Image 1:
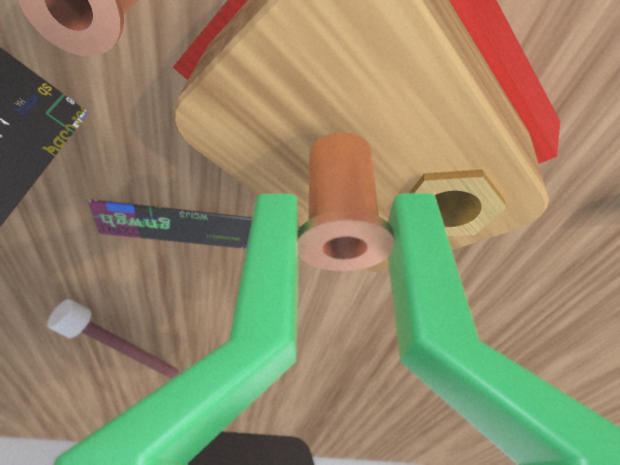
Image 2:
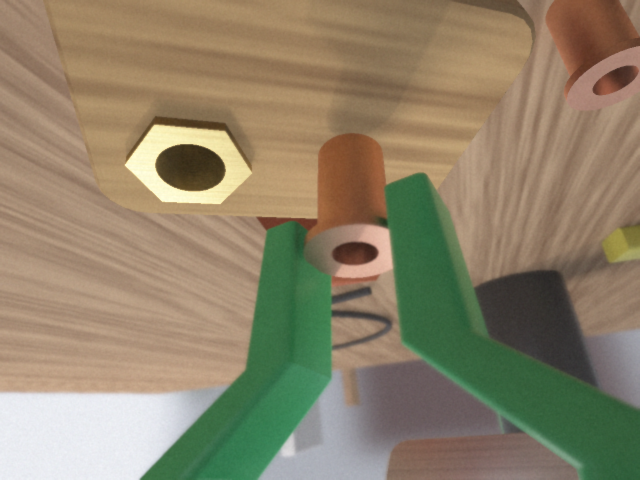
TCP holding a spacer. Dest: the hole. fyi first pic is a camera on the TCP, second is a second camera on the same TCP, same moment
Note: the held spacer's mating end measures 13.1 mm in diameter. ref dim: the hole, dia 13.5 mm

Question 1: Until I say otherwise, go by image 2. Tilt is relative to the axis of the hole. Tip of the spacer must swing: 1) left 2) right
1

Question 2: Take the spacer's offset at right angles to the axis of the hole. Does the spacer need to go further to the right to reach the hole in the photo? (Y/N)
N

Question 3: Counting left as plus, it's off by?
-31.9 mm

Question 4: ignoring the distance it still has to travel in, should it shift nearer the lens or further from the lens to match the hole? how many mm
further from the lens, 1.8 mm

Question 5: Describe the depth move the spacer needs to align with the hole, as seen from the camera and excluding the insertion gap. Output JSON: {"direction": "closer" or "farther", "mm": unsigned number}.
{"direction": "farther", "mm": 1.8}

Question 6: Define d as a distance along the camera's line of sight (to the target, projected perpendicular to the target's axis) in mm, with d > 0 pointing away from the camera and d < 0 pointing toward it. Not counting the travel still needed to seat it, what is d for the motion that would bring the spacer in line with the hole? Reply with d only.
1.8
